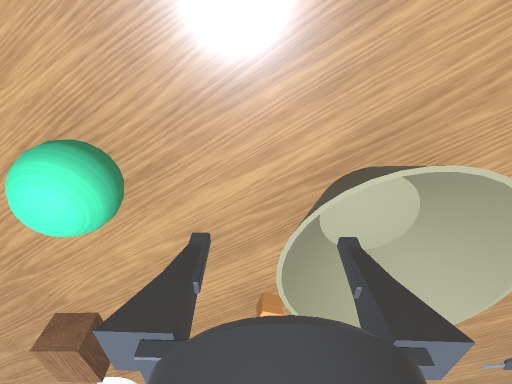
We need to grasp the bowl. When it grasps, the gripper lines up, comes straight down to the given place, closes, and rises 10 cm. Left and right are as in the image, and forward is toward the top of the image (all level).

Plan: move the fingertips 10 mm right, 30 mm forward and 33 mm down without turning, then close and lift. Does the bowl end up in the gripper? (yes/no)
no
